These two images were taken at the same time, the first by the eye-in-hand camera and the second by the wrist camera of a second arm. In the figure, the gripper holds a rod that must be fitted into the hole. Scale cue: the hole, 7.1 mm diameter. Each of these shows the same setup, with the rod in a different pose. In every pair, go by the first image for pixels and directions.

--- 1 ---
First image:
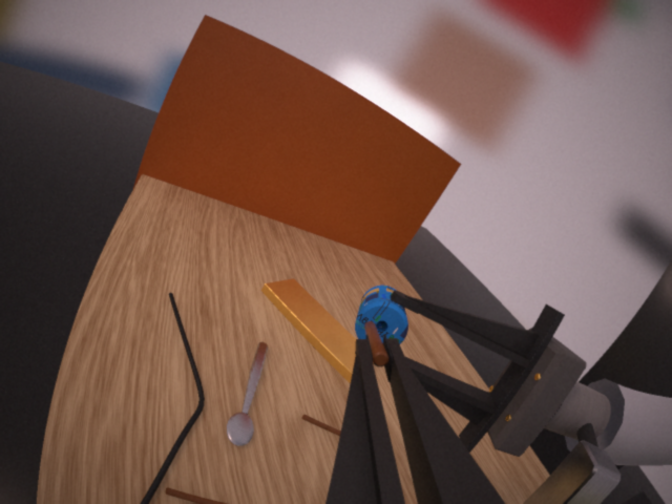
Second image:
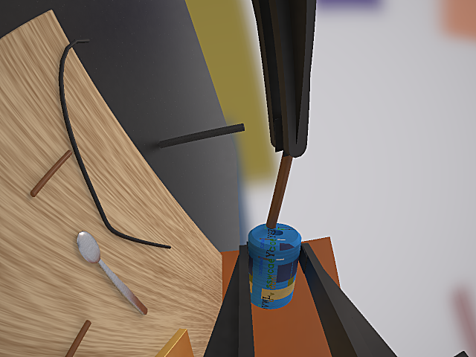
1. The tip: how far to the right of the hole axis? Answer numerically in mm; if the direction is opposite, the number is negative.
-7.2
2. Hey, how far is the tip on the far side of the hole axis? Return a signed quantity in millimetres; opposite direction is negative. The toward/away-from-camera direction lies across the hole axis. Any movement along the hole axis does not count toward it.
0.5

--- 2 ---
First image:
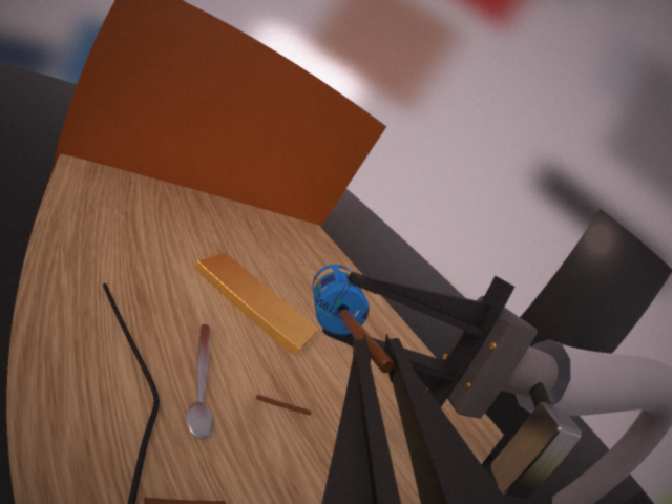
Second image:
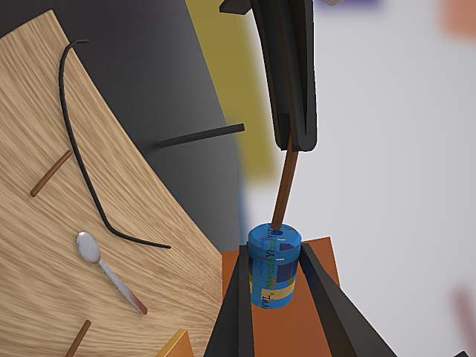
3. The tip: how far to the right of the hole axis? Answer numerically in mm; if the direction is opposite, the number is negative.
-0.5
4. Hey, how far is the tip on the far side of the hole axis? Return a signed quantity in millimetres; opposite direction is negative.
1.5
